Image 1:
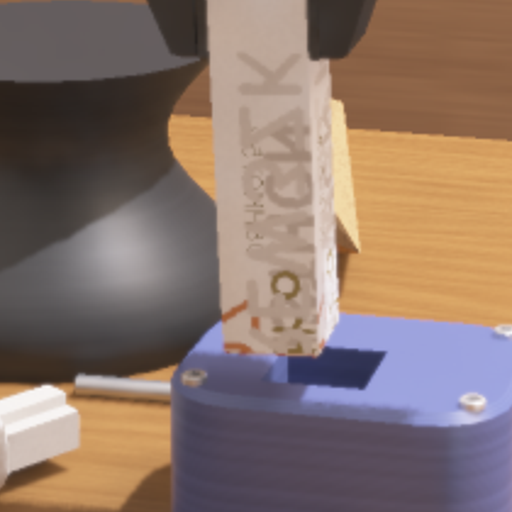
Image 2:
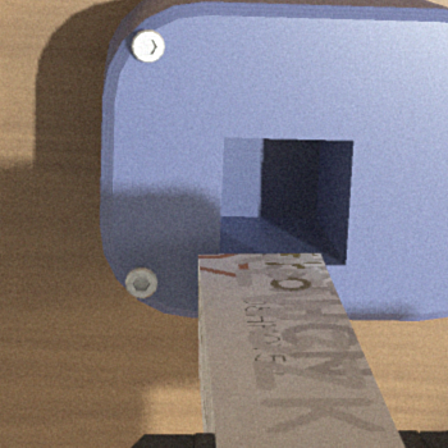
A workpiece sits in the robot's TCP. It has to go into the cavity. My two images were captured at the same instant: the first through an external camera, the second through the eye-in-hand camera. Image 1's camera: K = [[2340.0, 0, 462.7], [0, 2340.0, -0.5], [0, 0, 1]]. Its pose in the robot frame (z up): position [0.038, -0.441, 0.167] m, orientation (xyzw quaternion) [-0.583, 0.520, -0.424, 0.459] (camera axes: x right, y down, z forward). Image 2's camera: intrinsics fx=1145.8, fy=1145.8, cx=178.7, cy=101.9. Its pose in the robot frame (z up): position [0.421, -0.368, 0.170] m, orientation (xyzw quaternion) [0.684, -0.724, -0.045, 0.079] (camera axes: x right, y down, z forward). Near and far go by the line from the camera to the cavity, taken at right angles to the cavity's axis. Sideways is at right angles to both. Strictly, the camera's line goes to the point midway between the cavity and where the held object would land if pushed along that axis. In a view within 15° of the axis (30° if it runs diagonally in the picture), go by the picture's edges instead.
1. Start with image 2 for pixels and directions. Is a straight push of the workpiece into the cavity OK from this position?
Not yet. Tilt the workpiece's back end 2 deg to the right, pivoting on its leading end. Roll it 2 deg clockwise, as seen from its back end. Shift the workpiece 0.0085 m to the right and 0.0086 m toward the viewer. Then guide it straight in.
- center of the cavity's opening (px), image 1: (325, 366)
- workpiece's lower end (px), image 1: (282, 338)
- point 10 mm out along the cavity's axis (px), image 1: (325, 306)
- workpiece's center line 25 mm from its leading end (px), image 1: (275, 182)
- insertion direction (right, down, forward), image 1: [-0.02, 0.98, 0.22]
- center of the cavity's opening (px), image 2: (285, 202)
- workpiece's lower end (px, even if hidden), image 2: (258, 310)
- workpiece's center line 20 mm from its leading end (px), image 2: (274, 378)
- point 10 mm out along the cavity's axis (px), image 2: (298, 224)
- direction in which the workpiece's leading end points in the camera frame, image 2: [-0.01, -0.18, 0.98]
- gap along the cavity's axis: 0.0084 m
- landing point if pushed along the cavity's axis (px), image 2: (250, 287)
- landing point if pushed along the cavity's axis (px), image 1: (281, 390)

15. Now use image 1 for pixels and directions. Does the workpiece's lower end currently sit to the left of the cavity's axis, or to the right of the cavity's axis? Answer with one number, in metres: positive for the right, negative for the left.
-0.0067
